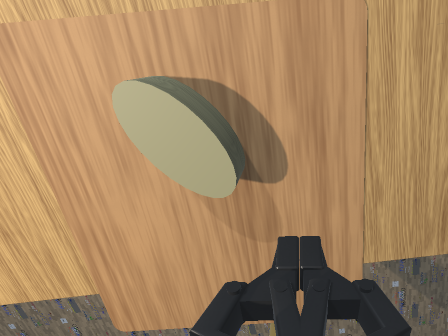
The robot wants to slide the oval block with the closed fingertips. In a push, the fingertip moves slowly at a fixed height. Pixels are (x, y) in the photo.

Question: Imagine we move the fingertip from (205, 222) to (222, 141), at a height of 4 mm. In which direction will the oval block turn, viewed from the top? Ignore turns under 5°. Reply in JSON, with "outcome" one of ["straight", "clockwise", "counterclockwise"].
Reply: {"outcome": "counterclockwise"}

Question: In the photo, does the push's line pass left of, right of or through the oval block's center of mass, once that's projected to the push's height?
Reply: Right of it
